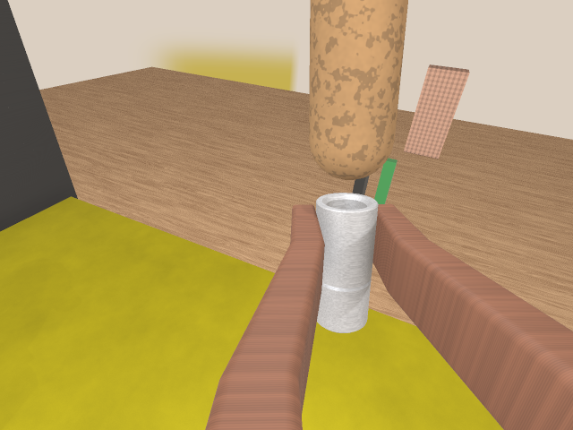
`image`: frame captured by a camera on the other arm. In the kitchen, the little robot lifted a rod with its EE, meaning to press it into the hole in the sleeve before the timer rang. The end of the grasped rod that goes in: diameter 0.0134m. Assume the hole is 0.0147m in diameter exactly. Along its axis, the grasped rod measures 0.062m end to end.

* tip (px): (348, 178)
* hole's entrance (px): (346, 201)
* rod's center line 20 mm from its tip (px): (355, 44)
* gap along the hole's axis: 23.9 mm
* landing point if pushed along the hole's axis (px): (341, 298)
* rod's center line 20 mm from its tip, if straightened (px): (356, 44)
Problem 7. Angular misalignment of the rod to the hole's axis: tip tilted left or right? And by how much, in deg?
0°
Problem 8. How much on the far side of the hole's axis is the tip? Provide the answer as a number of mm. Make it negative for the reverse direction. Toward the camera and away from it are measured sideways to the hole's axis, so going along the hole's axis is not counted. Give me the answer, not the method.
-60.3
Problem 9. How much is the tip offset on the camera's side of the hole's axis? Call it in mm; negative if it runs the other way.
60.3
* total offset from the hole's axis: 60.3 mm
